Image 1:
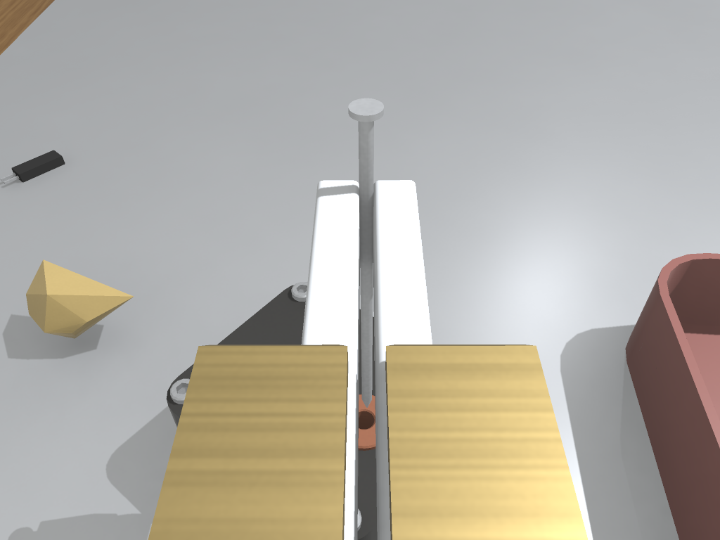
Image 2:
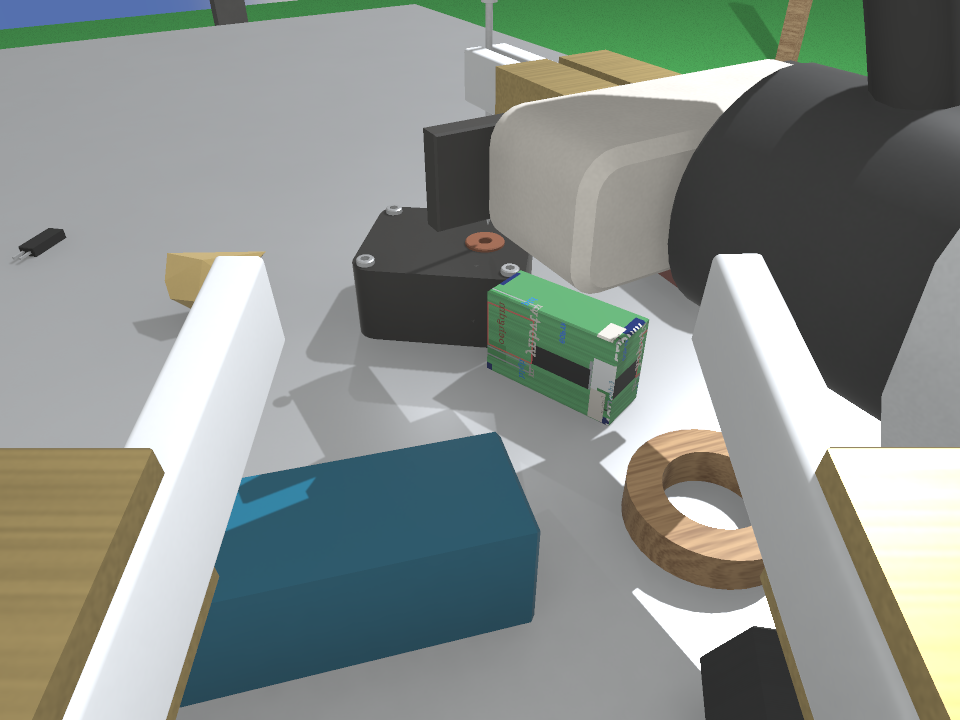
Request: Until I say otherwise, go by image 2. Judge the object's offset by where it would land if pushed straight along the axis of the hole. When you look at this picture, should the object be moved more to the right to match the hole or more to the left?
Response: left

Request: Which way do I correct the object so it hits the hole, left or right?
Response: left

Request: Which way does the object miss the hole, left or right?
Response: right
